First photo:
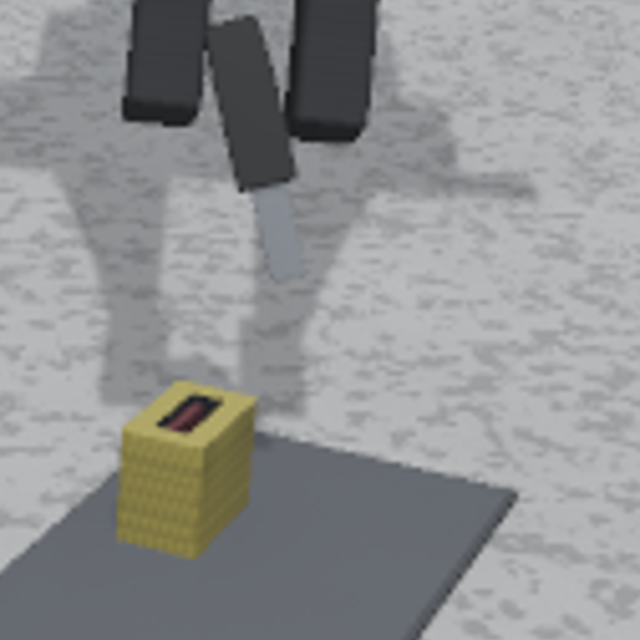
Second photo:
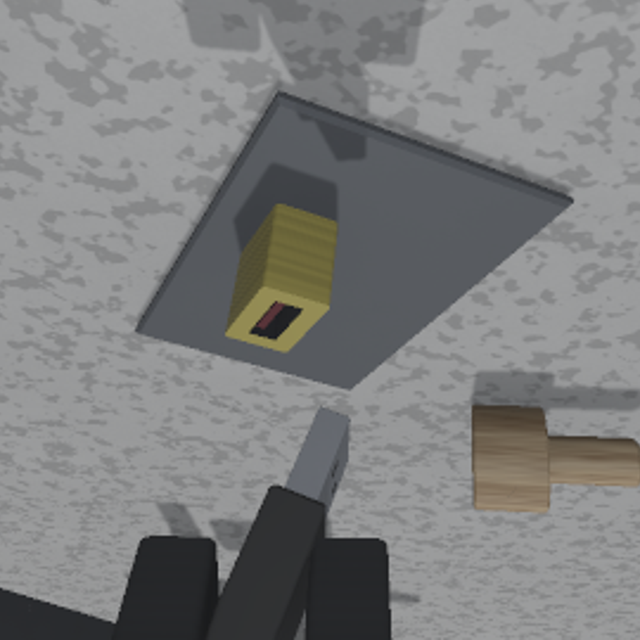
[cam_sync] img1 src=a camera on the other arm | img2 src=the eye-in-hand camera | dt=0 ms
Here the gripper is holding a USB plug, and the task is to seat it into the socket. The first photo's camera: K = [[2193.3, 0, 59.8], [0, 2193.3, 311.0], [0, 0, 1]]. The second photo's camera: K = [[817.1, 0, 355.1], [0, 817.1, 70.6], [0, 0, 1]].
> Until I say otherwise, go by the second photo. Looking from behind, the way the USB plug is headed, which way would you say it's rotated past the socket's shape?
Counterclockwise.

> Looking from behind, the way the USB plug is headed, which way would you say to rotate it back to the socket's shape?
Clockwise.

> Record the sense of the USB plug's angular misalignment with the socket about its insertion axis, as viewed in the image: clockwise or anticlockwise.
anticlockwise

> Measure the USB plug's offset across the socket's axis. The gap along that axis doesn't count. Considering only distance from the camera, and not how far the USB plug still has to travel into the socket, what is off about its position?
It is too close to the camera

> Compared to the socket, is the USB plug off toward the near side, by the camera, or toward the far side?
Toward the near side, 5.5 mm.

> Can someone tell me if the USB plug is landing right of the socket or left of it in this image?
It's landing right of it.

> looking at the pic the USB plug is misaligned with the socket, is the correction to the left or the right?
to the left

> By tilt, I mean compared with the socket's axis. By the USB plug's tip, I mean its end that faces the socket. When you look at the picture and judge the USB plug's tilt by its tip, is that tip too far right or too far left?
The tip is too far right.

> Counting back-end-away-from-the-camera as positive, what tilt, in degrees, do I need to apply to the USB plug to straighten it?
7 degrees

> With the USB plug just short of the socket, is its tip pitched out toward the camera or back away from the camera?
Back away from the camera

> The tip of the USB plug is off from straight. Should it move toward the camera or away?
toward
